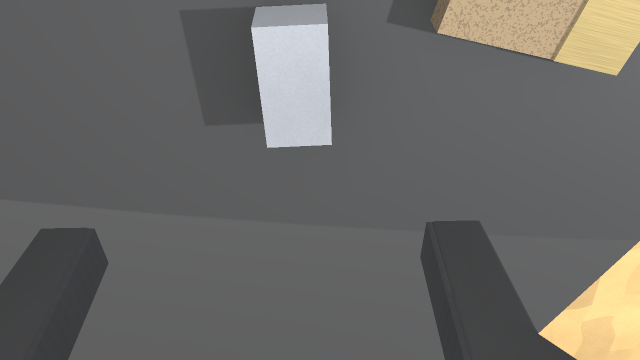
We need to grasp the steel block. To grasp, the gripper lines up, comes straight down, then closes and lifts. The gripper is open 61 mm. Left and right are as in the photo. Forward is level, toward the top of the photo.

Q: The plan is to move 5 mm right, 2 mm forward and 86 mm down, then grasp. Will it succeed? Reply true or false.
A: false
